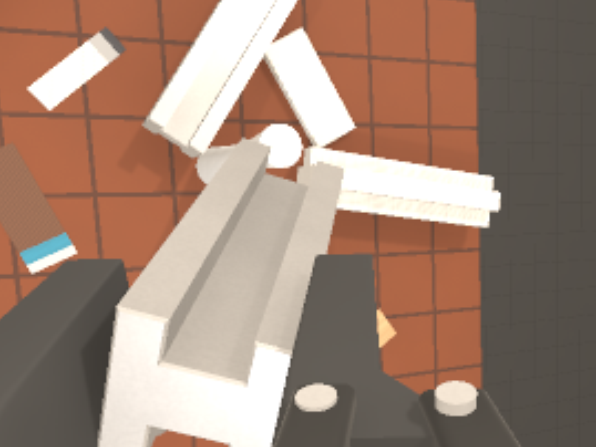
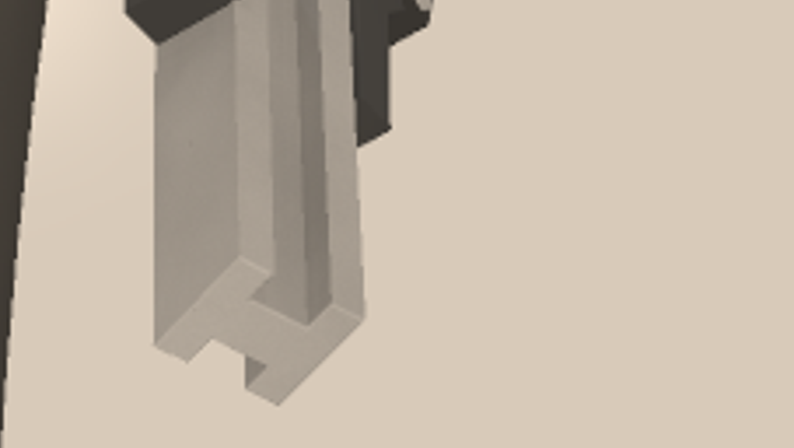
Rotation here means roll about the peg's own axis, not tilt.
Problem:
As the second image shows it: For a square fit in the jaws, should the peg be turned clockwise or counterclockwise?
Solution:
clockwise
